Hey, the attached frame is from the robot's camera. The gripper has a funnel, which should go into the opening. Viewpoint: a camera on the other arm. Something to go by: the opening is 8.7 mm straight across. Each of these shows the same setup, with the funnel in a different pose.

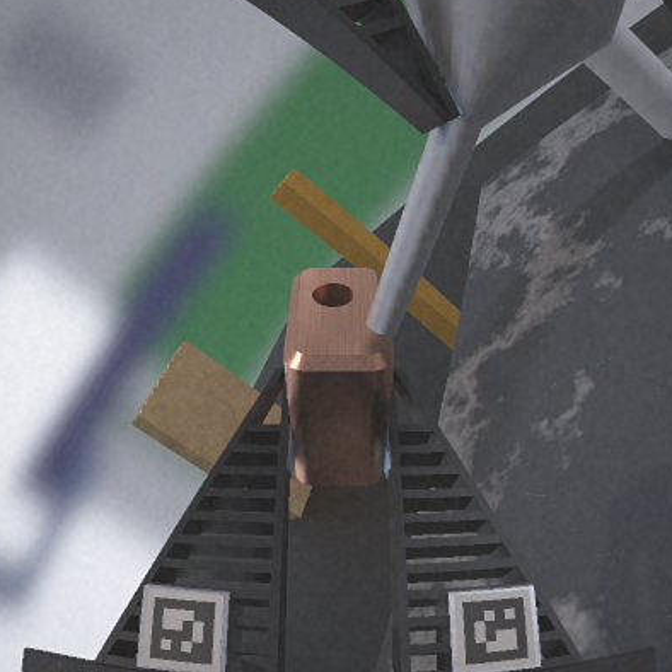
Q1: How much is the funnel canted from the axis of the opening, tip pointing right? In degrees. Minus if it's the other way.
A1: -16
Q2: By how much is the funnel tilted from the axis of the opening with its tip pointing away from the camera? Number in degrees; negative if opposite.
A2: -11
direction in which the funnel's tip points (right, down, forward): [-0.28, 0.81, 0.52]

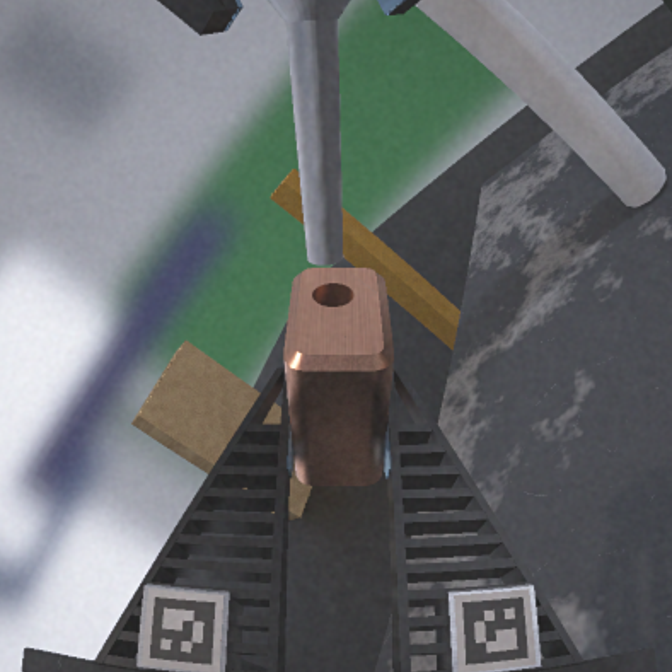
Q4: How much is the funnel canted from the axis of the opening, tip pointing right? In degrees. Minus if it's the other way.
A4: 2
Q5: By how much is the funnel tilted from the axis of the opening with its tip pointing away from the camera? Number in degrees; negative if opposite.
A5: -6
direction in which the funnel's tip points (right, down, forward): [0.04, 0.80, 0.59]

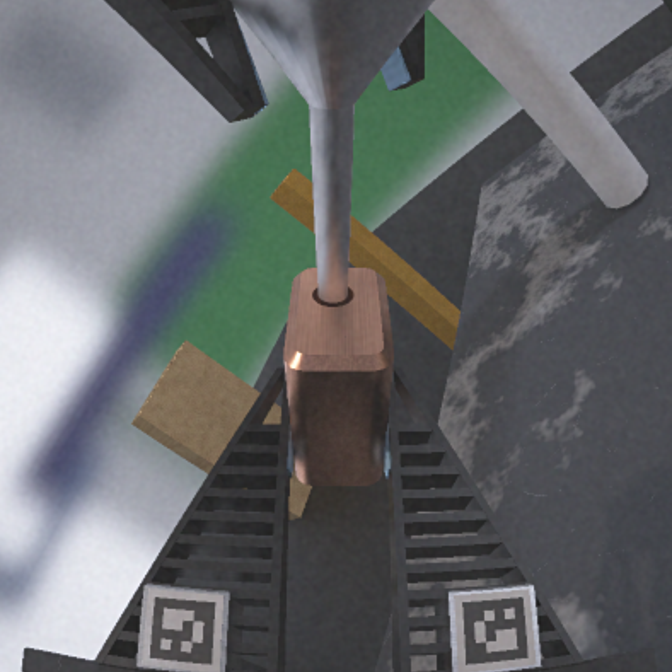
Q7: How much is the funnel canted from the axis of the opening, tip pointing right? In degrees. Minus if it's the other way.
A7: 0
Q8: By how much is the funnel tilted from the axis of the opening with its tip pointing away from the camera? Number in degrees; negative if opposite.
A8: 0
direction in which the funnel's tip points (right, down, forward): [0.00, 0.73, 0.68]

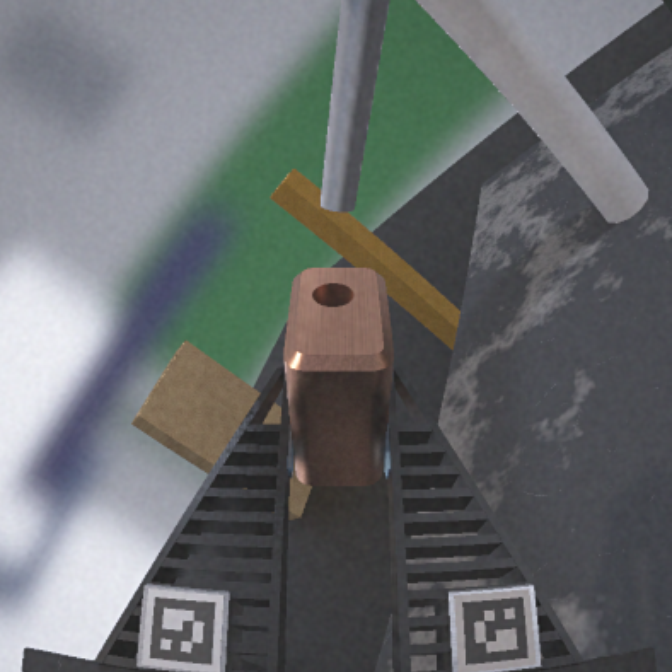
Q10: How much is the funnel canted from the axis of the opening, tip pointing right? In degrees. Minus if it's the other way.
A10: -7
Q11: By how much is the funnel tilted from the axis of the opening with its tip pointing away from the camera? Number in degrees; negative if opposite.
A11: -7
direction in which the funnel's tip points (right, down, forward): [-0.12, 0.81, 0.58]

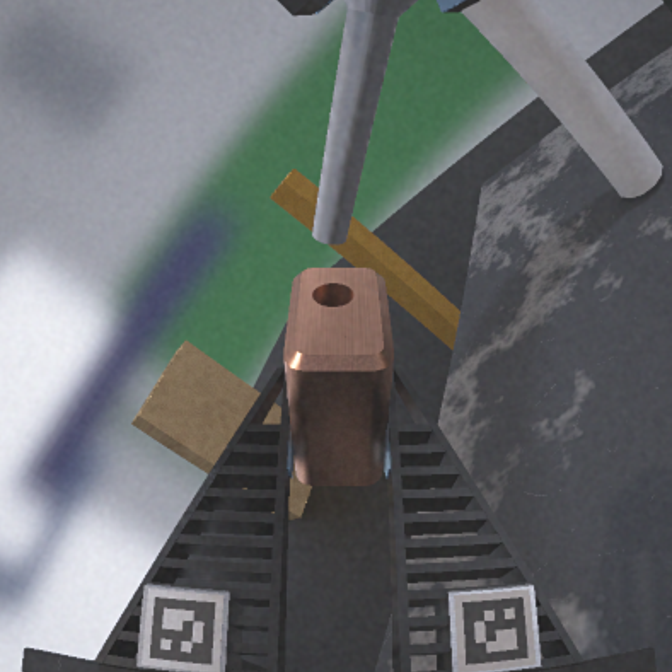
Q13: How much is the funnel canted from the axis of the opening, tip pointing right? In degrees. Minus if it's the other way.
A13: -10
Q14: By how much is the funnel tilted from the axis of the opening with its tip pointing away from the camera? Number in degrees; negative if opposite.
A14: -1
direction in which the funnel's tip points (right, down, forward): [-0.17, 0.73, 0.66]

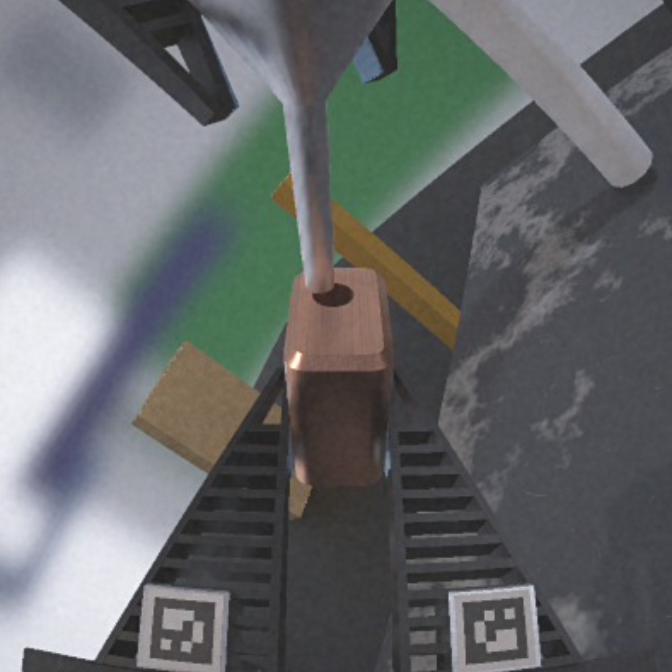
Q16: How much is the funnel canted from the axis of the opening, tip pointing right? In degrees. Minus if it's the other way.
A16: 3
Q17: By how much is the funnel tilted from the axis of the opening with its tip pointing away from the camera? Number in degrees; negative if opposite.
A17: 1
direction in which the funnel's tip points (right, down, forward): [0.05, 0.72, 0.70]

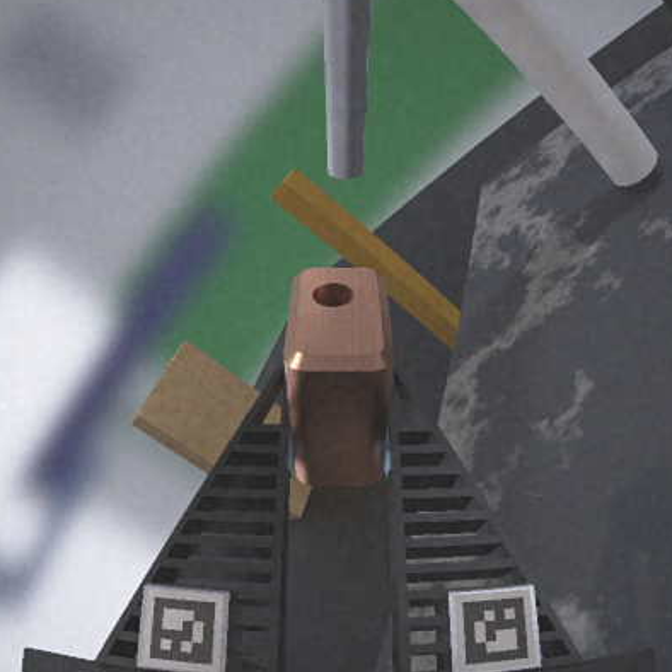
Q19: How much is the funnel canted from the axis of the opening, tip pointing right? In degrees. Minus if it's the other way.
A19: 0
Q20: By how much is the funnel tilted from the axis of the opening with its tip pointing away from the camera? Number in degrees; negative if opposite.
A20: 0
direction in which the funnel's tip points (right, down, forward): [0.00, 0.73, 0.68]

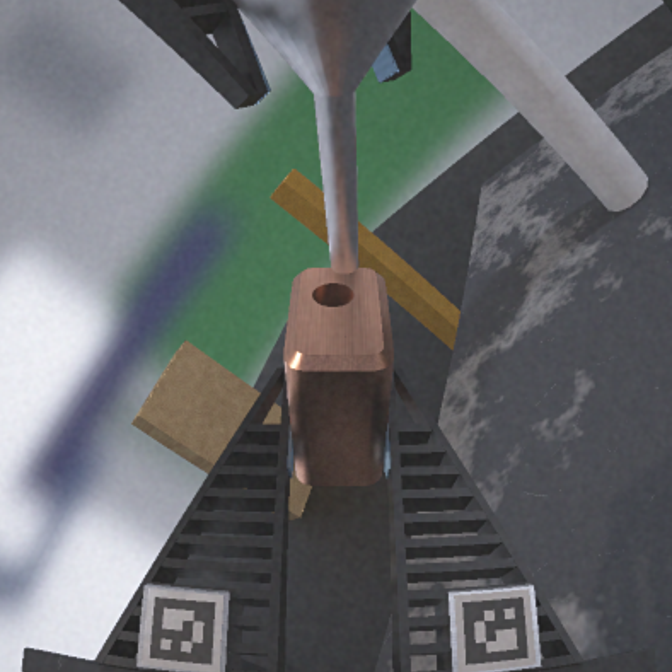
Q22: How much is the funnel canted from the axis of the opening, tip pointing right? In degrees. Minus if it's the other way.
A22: 3
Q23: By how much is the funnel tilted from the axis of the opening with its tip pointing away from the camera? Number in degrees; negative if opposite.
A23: 2
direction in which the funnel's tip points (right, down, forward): [0.06, 0.71, 0.70]
